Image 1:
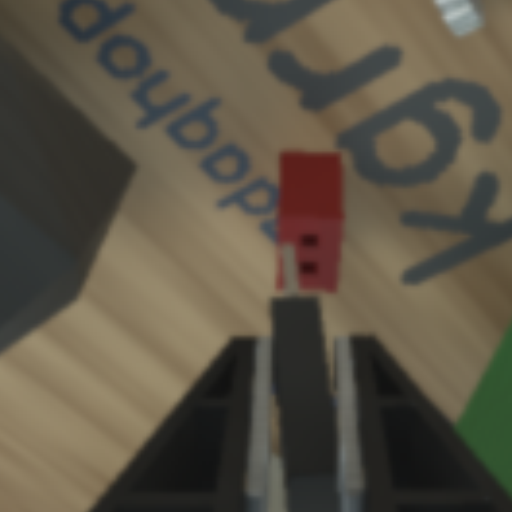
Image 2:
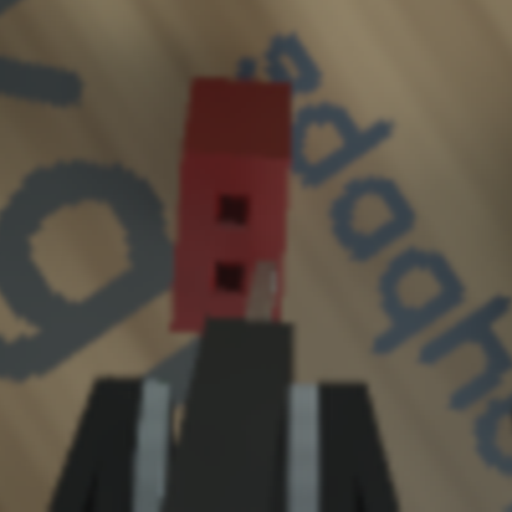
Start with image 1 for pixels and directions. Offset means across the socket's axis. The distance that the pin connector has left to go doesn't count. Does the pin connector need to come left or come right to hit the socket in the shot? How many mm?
Right, 3 mm

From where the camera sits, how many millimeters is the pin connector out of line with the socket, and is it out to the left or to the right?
3 mm, to the left

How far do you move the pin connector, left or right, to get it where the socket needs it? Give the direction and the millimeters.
3 mm right

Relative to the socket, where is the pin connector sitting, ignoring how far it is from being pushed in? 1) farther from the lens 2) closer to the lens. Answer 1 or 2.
2

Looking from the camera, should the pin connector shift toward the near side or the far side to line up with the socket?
Far side

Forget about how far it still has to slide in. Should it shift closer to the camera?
No

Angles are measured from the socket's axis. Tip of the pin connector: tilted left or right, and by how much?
Left by 5°

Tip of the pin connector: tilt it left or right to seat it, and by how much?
Right by 5°
